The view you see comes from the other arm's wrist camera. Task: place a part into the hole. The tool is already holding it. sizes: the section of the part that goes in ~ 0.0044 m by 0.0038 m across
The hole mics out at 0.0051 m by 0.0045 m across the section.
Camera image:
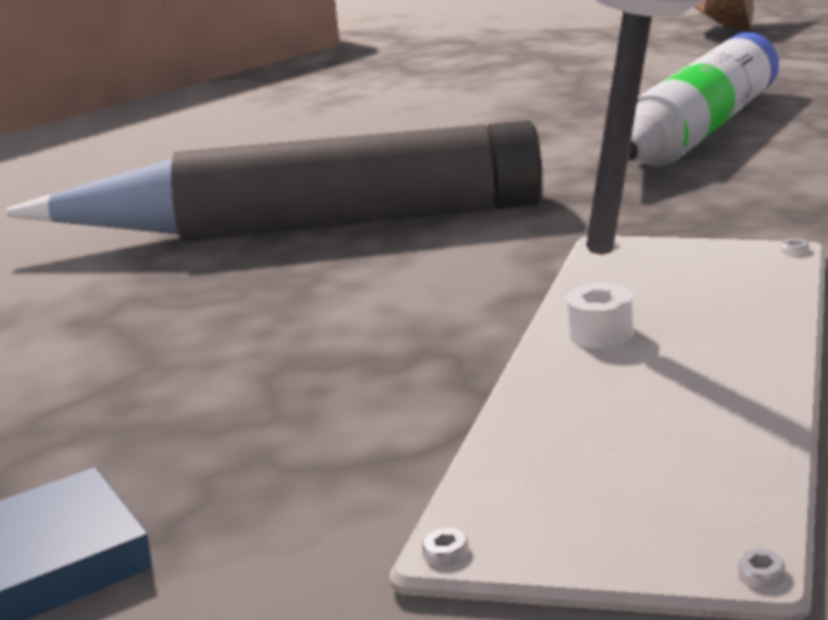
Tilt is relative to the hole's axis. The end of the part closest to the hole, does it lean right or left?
It leans left.
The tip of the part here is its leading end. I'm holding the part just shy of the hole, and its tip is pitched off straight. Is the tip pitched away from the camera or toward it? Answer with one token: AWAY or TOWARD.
AWAY
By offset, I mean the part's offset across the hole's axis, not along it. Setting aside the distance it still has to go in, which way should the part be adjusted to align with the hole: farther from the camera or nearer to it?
Nearer
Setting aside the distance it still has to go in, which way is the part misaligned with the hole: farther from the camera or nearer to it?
Farther
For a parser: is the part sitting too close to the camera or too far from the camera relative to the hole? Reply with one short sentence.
It is too far from the camera.
